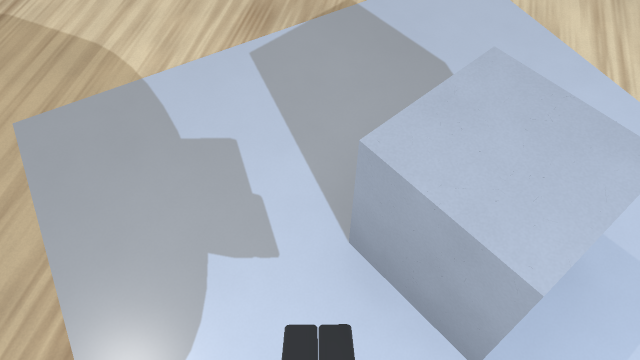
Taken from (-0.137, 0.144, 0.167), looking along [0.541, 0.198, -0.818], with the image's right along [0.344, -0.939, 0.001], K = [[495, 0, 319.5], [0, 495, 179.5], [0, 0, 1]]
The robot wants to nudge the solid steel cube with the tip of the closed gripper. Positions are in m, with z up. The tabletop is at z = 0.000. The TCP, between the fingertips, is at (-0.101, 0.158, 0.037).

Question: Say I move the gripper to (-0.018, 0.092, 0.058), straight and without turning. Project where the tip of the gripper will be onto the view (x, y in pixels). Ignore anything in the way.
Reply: (628, 130)

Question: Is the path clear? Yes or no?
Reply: No

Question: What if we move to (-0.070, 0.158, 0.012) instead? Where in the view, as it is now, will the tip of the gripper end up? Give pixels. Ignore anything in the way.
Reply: (350, 281)

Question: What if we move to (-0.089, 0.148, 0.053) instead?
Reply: (372, 294)
